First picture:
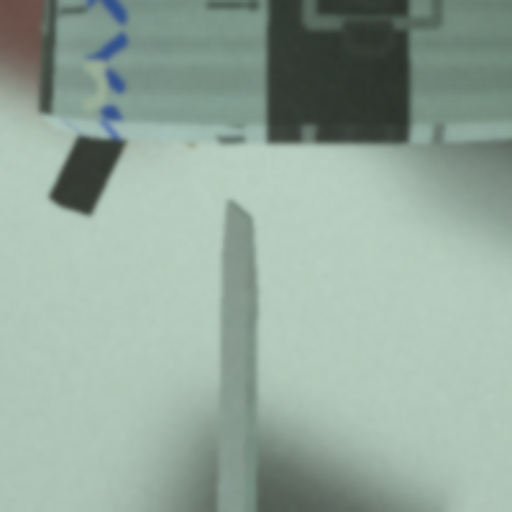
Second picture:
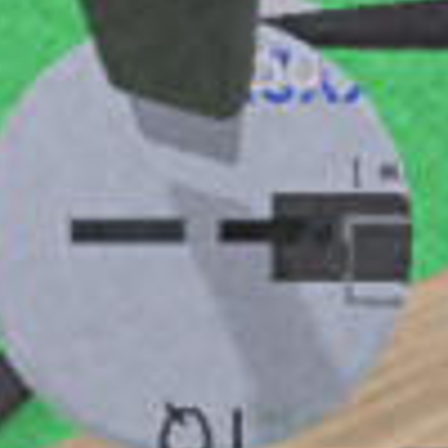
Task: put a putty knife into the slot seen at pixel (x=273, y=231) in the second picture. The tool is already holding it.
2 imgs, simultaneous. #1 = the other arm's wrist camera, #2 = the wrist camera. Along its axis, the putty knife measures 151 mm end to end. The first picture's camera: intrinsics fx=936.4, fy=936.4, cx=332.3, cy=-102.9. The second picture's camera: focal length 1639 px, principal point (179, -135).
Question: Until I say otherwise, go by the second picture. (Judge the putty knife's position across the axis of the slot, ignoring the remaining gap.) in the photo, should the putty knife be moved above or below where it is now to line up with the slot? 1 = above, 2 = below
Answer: 2

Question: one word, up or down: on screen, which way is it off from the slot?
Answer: up

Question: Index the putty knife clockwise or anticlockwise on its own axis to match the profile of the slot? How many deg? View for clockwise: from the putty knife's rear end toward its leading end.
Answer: 16° anticlockwise

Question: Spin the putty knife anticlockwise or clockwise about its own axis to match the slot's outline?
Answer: anticlockwise

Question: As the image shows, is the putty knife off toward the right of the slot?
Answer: No

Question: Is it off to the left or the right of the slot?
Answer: left
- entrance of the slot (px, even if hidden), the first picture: (326, 128)
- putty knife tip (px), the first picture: (239, 208)
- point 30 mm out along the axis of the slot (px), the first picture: (326, 406)
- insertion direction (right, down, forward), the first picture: [0.00, -0.99, 0.17]
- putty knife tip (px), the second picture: (191, 151)
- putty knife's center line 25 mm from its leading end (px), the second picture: (187, 123)
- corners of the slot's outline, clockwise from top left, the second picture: (217, 219), (329, 220), (330, 244), (217, 243)
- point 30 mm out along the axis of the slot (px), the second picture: (286, 208)
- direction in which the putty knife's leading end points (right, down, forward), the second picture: [0.03, 0.32, 0.95]
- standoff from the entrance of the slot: 11 mm
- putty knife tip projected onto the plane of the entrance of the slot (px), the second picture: (190, 161)
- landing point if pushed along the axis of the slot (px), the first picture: (240, 121)

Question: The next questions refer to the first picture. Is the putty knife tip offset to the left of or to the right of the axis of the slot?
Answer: left

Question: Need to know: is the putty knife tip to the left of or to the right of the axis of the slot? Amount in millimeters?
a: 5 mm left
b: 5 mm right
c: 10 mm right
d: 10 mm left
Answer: d

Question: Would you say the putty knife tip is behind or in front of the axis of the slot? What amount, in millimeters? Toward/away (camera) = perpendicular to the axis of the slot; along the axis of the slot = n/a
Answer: 13 mm behind

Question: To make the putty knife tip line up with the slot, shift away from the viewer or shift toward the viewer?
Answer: toward
